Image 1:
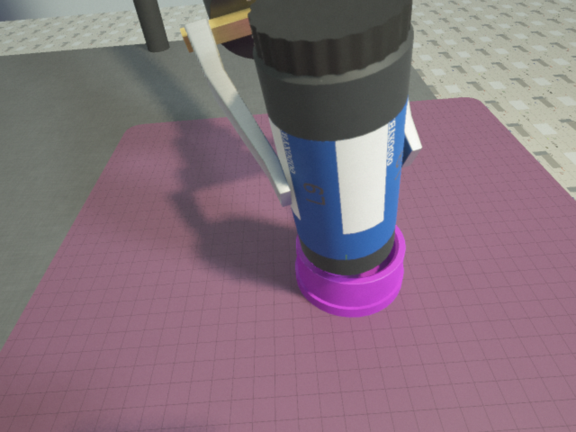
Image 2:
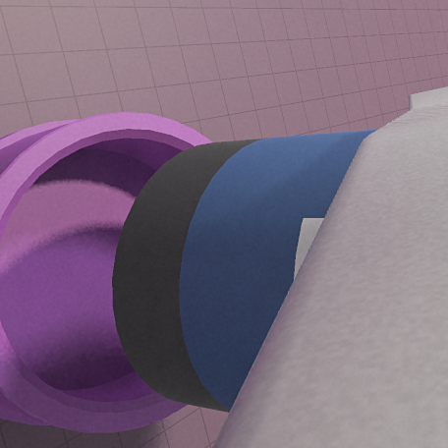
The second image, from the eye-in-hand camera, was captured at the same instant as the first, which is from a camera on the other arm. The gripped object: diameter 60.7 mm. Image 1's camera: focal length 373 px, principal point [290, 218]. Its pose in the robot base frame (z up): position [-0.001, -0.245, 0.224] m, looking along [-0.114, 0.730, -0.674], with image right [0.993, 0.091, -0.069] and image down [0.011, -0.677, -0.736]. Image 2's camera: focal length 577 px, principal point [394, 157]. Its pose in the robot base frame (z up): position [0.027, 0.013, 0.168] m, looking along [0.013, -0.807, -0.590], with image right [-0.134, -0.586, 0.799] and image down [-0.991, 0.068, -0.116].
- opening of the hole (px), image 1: [349, 240]
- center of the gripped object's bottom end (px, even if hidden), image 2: [217, 268]
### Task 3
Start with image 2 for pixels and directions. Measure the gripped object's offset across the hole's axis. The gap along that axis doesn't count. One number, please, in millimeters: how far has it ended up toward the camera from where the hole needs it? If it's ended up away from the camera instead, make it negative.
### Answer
-10.1 mm
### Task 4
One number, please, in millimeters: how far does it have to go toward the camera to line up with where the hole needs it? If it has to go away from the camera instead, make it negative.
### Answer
+10.1 mm
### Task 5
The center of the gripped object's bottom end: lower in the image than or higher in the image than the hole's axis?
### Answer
lower
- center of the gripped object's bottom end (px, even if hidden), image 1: [346, 235]
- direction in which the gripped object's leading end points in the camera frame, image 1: [0.16, 0.61, 0.78]
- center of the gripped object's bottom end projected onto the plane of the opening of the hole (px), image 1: [345, 250]
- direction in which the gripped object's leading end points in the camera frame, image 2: [-0.89, 0.05, 0.45]
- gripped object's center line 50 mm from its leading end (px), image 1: [342, 183]
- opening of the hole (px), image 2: [146, 264]
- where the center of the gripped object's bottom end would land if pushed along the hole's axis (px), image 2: [182, 268]
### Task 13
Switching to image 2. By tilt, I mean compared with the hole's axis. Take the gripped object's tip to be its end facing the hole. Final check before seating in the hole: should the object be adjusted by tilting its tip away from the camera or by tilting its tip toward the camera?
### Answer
It should be adjusted by tilting its tip 10° away from the camera.
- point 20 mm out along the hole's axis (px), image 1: [350, 219]
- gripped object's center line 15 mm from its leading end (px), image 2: [266, 270]
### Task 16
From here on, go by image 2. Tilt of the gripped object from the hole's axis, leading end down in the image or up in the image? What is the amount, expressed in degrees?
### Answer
up, 2°
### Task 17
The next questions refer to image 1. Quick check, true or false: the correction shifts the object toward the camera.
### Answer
False
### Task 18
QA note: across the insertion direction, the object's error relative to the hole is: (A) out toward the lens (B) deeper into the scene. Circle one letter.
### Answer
A
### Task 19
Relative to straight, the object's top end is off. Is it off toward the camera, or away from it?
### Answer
toward
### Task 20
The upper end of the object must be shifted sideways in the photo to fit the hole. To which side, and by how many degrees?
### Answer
Right, 4°
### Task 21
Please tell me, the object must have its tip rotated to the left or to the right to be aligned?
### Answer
To the left.
